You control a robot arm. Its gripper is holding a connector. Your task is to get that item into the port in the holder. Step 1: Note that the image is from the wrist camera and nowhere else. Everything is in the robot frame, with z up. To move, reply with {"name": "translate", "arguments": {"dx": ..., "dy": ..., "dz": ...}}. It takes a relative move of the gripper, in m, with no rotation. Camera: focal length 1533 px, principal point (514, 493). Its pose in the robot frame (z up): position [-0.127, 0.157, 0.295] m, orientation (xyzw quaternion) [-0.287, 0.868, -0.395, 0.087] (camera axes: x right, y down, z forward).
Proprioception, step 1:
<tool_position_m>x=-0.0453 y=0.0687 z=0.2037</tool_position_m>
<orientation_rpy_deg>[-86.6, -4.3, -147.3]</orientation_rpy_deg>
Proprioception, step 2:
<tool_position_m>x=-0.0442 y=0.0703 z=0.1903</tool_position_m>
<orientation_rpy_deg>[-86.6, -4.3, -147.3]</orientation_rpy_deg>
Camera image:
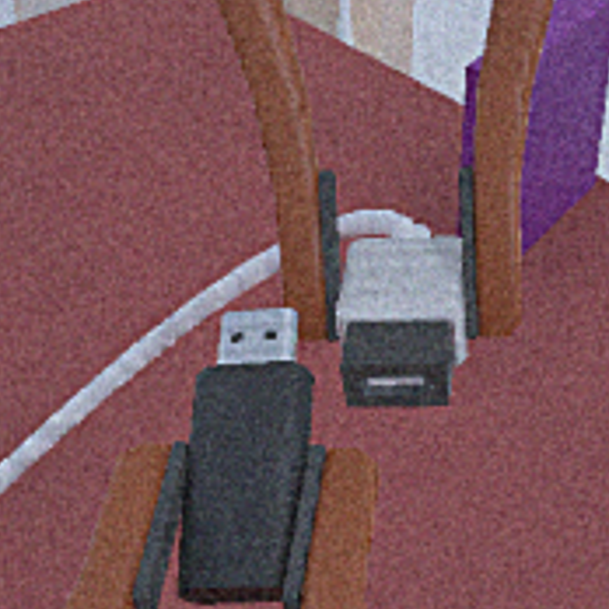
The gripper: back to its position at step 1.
{"name": "translate", "arguments": {"dx": -0.0011, "dy": -0.0016, "dz": 0.0134}}
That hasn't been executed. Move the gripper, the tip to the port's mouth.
{"name": "translate", "arguments": {"dx": -0.0045, "dy": -0.0180, "dz": -0.0184}}
